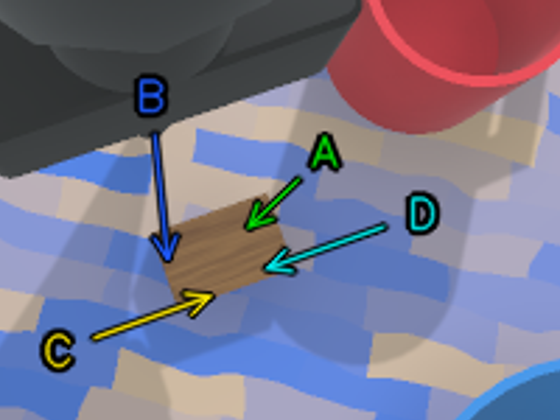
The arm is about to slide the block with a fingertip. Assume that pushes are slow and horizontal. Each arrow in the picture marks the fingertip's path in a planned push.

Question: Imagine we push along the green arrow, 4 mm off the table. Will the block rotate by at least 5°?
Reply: No
